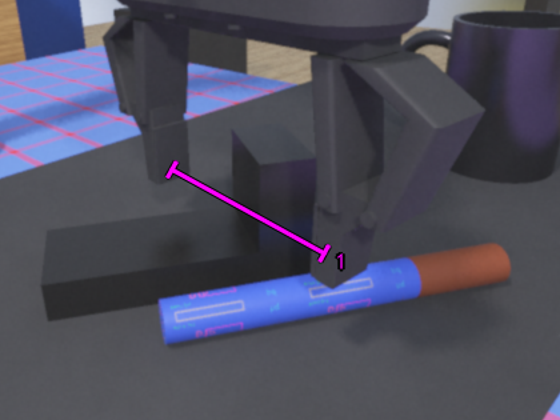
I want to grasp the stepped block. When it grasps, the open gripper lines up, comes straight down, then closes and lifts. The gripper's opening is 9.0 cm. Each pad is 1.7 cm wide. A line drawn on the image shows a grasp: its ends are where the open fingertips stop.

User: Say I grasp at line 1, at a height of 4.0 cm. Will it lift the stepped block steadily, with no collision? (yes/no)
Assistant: no
